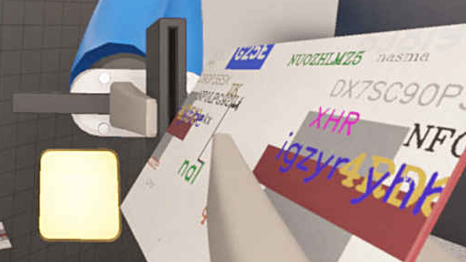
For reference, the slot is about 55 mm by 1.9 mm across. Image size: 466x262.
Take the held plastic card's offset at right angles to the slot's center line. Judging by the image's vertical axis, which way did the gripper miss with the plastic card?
Down
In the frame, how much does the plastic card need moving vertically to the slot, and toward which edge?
2.1 mm, toward the top edge
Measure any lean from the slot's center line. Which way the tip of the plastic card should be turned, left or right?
It should be turned to the right.
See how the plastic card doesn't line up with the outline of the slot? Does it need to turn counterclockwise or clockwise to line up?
counterclockwise
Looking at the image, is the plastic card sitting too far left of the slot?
Yes
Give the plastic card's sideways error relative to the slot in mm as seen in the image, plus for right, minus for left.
-1.3 mm
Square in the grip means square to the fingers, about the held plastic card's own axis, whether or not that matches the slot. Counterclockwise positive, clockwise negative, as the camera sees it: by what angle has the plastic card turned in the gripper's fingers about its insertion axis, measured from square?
-32°
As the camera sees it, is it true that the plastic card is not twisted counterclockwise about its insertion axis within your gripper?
Yes
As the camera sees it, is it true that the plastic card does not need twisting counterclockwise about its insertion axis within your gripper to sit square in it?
No
